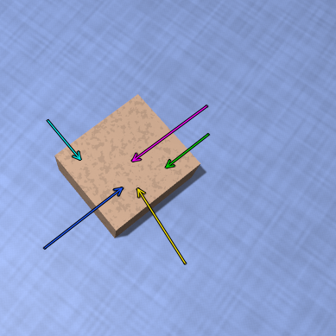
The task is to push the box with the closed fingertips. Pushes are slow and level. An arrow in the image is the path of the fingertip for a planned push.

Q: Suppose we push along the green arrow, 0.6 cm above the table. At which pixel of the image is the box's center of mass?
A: (126, 166)

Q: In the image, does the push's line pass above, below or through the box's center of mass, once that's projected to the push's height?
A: Below it

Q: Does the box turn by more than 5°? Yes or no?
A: Yes
